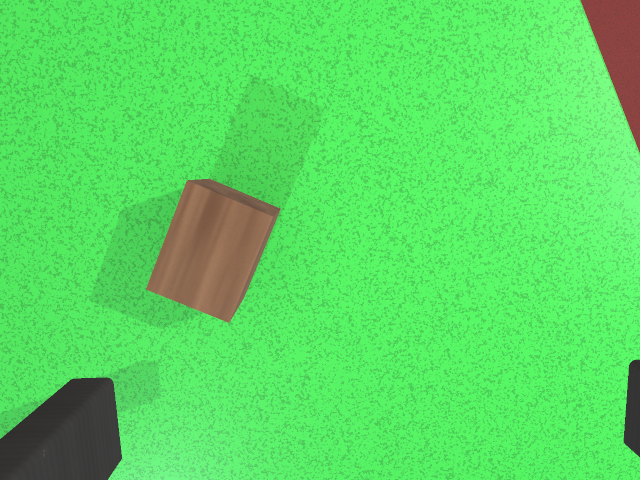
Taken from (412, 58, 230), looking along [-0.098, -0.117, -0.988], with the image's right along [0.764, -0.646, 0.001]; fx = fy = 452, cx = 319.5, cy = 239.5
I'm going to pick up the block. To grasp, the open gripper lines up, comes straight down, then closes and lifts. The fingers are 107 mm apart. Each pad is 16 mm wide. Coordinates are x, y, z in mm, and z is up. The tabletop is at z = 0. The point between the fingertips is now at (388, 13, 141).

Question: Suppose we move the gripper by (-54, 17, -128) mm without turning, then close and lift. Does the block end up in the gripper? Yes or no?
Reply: No

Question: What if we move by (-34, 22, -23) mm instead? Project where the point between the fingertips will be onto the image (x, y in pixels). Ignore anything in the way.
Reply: (210, 382)

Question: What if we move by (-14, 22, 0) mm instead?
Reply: (251, 376)
